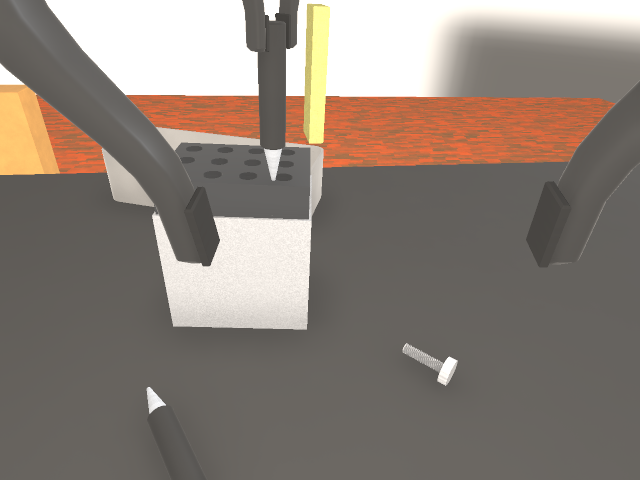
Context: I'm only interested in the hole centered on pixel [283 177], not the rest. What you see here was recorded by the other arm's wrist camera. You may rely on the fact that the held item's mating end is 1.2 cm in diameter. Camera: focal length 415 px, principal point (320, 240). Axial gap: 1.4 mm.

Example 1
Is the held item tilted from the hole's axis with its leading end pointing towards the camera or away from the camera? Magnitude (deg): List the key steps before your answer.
If it were straight, the held item would be seen about 66° from end-on
It's seen about 66° from end-on
Its back end leans 66 - 66 = 0°
So: 0°

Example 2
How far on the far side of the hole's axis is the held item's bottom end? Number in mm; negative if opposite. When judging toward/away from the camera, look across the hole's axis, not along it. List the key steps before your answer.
Leading end at (273, 179), hole at (283, 177)
Gap along the axis ≈ 1.4 mm
Pushed straight in, it lands at (273, 181)
Its miss has a component of 4.7 px towards the camera
Scale that way ≈ 0.61 px/mm
Offset = 4.7 / 0.61 = 7.7 mm
So: -7.7
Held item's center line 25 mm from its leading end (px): (272, 143)
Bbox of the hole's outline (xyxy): [273, 173, 292, 181]
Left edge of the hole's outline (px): (273, 177)
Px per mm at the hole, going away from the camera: 0.6
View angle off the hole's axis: 66°
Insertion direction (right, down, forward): [-0.05, 0.85, 0.53]
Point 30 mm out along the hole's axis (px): (283, 133)
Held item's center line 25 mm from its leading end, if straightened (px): (272, 143)
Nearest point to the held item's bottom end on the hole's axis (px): (283, 175)
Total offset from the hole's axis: 10.2 mm
